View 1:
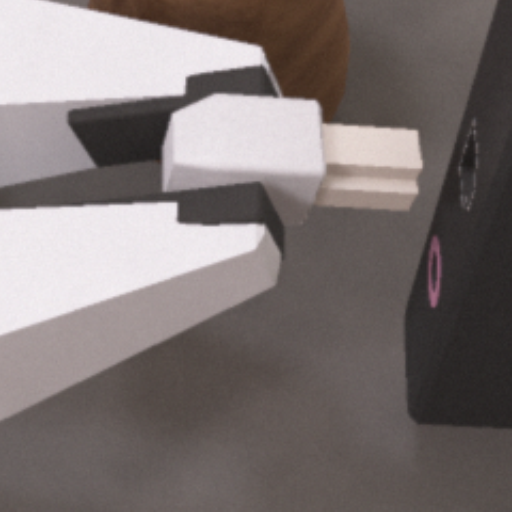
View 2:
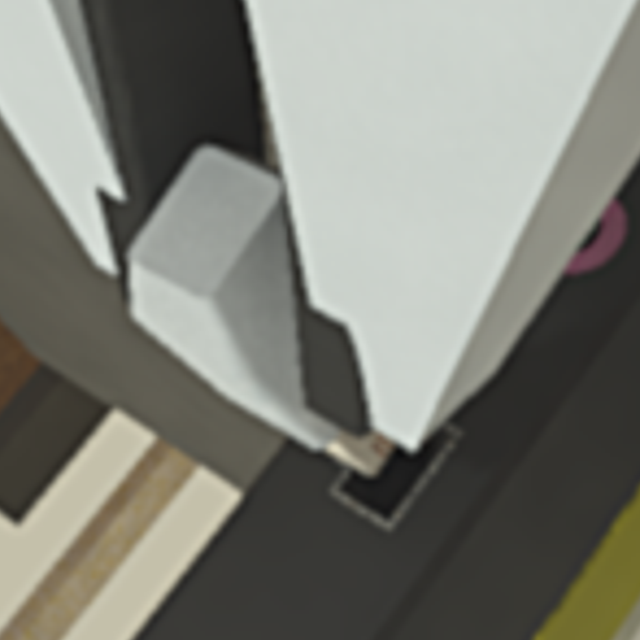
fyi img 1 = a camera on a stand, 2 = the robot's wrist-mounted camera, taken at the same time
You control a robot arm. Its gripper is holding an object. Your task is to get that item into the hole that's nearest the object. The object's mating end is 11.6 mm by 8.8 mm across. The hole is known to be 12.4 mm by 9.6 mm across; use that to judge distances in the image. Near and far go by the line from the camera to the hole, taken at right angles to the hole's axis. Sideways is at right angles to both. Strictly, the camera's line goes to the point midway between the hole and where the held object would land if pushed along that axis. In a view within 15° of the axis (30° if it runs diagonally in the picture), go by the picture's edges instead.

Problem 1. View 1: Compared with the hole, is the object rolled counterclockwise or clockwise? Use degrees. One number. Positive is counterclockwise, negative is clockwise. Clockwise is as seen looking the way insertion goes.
0.0
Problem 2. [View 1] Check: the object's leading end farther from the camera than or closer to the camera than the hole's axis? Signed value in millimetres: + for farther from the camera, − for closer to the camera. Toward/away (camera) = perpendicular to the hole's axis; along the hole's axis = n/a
0.6
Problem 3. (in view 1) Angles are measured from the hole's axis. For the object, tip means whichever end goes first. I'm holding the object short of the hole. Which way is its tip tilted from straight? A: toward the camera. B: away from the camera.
B
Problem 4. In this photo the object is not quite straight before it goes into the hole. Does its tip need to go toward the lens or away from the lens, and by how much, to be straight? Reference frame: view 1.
Toward the lens, 9.2°
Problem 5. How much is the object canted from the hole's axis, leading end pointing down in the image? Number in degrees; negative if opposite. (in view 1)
0.6
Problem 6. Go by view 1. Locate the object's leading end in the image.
(410, 170)
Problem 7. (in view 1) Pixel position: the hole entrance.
(468, 164)
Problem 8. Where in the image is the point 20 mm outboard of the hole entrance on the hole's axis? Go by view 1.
(334, 157)
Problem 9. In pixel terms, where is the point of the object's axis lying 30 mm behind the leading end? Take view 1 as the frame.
(211, 157)
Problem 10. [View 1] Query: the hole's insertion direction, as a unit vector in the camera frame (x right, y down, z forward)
[1.00, 0.05, 0.00]
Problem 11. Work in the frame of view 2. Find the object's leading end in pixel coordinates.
(380, 413)
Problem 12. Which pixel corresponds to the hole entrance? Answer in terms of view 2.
(395, 462)
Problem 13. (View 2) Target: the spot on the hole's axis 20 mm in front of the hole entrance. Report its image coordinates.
(353, 369)
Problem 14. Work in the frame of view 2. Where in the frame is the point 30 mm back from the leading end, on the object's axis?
(245, 265)
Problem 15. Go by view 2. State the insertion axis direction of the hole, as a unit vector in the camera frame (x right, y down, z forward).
[0.19, 0.36, 0.91]
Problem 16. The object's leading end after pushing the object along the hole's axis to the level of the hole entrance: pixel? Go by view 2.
(396, 450)
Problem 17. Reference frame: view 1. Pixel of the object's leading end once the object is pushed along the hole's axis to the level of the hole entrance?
(467, 173)
